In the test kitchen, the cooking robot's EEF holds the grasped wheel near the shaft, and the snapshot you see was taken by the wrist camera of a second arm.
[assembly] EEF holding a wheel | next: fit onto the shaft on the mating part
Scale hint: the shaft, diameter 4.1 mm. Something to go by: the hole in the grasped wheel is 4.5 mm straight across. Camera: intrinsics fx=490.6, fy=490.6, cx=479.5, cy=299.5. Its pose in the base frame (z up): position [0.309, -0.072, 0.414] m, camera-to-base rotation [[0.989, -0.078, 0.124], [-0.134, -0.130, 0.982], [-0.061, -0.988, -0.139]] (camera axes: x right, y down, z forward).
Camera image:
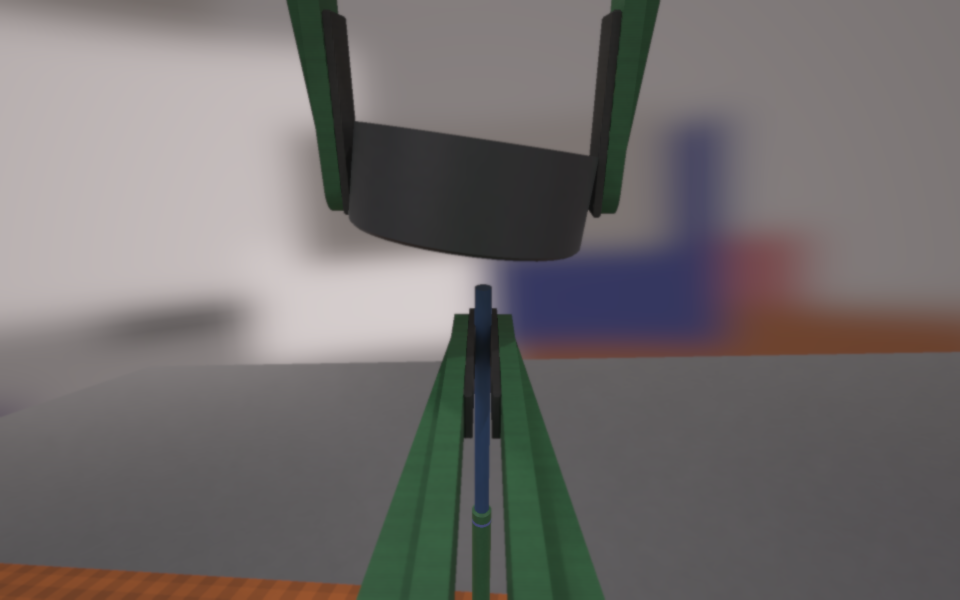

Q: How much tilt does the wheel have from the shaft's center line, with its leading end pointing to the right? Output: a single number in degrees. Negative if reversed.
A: -8
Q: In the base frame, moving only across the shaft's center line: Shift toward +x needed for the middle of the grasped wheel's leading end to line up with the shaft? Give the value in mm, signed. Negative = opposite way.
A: +4.0
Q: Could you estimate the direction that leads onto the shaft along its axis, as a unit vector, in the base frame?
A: [-0.03, 0.28, -0.96]
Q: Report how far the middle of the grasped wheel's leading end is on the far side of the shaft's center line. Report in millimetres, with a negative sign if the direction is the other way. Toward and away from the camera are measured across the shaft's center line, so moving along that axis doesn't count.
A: +0.1
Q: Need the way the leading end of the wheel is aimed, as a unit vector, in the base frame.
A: [-0.18, 0.19, -0.97]
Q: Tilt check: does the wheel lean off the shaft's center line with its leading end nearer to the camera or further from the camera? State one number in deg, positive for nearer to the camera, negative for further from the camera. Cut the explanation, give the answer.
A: +6
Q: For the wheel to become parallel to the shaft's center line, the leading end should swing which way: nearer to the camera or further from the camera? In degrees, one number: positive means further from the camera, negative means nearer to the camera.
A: +6
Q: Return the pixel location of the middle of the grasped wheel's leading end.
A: (465, 232)
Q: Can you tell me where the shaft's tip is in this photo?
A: (483, 287)
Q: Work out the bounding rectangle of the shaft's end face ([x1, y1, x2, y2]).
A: [474, 284, 492, 290]
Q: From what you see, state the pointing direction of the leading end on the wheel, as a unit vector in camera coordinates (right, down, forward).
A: [-0.14, 0.94, 0.30]
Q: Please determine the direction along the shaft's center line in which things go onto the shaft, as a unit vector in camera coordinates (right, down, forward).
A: [0.00, 0.91, 0.41]
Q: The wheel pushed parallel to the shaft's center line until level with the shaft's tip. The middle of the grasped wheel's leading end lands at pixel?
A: (466, 287)
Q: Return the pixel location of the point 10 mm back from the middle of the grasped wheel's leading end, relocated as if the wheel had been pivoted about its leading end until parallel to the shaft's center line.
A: (465, 187)
